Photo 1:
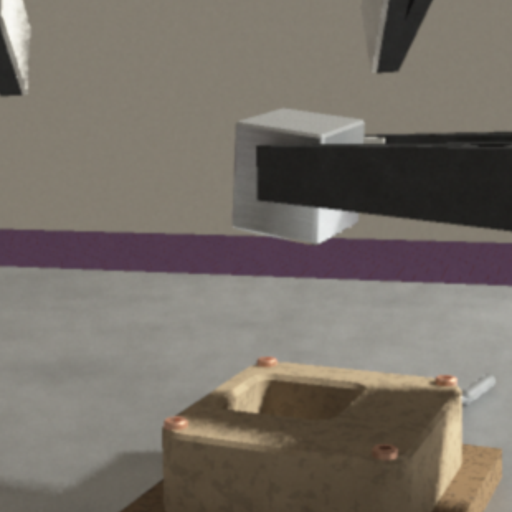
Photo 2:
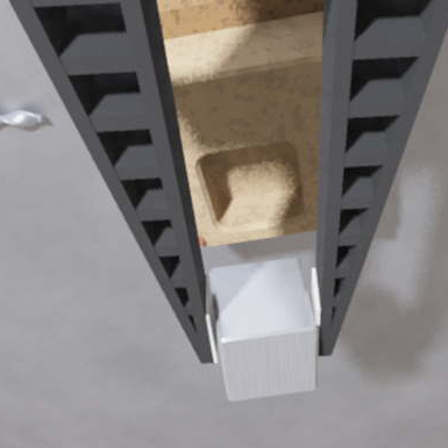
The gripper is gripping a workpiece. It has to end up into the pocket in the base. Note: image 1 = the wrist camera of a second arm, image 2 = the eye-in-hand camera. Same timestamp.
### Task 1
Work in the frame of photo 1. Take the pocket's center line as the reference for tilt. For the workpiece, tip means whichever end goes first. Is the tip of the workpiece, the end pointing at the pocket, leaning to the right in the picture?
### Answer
No

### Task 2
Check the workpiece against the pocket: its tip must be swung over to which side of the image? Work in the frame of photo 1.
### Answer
Right

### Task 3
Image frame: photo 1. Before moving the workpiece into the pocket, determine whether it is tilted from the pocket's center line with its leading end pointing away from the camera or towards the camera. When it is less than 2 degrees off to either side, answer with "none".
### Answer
away

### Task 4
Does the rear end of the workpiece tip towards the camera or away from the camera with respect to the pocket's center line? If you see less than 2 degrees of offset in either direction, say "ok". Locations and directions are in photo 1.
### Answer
towards

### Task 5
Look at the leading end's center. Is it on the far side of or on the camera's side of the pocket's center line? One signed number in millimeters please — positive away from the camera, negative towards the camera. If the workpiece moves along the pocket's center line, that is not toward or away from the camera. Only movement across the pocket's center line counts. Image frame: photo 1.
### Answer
+0.2

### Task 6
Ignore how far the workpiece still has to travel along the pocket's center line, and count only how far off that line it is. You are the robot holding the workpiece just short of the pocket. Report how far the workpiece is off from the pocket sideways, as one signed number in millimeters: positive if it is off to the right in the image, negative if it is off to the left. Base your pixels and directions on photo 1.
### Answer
+1.7 mm

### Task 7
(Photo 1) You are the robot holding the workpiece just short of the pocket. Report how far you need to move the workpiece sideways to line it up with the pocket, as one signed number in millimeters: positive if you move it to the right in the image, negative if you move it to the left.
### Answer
-1.7 mm

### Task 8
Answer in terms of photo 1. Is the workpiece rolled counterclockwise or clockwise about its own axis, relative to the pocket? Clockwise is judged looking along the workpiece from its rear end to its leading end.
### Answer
clockwise
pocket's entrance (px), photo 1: (292,395)
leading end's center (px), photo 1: (295,225)
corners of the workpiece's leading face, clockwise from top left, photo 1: (233,228), (278,208), (356,223), (315,245)
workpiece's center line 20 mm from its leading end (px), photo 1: (299,156)
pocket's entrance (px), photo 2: (254,190)
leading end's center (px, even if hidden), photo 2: (257,295)
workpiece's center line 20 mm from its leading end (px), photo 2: (266,341)
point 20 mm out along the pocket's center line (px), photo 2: (257,231)
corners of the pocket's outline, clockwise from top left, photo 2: (196,158), (295,142), (306,218), (219,231)
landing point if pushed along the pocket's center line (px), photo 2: (251,187)
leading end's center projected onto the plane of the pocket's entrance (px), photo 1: (298,394)
